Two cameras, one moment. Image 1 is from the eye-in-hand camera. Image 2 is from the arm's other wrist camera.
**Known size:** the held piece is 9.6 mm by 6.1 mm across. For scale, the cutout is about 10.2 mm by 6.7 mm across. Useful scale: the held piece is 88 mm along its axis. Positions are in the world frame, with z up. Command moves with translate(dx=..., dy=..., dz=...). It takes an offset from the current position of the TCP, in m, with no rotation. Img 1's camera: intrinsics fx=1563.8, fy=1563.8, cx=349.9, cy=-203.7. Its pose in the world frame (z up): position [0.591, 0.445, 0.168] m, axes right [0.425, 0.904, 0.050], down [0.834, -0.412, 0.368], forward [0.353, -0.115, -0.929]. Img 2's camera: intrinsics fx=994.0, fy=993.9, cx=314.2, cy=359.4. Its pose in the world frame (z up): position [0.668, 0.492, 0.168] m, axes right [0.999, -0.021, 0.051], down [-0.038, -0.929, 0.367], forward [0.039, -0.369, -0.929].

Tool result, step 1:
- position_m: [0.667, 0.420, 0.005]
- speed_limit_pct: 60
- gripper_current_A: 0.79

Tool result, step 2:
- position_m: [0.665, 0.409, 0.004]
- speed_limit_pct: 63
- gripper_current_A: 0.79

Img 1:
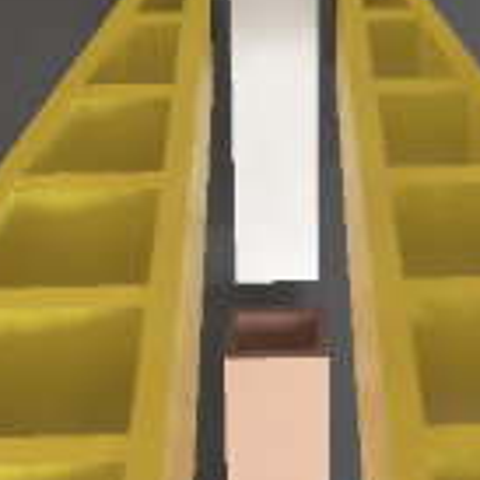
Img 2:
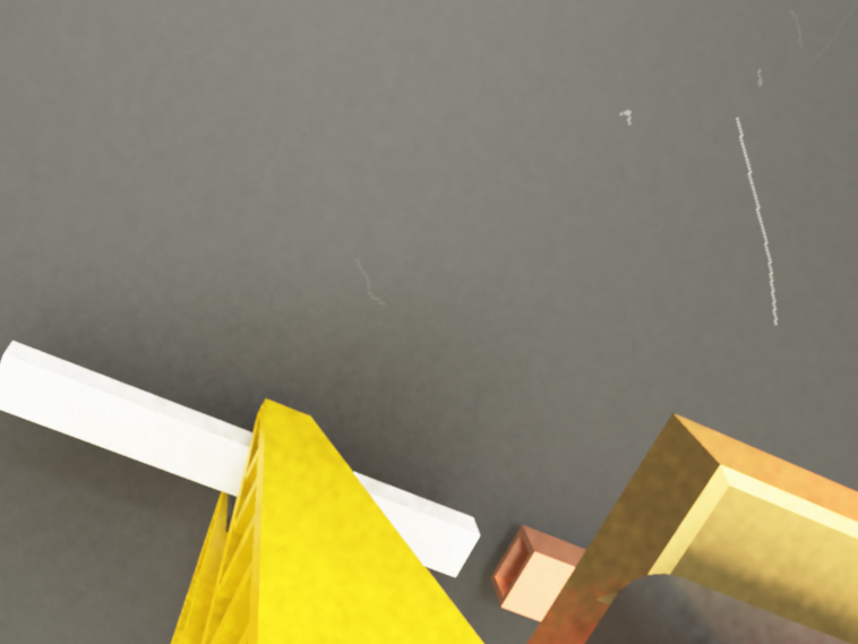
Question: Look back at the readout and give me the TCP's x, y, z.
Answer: [0.665, 0.409, 0.004]

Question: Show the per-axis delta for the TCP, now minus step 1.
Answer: [-0.002, -0.011, -0.001]

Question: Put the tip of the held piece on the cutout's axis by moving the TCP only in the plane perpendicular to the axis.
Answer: translate(dx=0.000, dy=0.000, dz=0.000)

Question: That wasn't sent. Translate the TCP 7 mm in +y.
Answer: translate(dx=0.000, dy=0.007, dz=0.000)
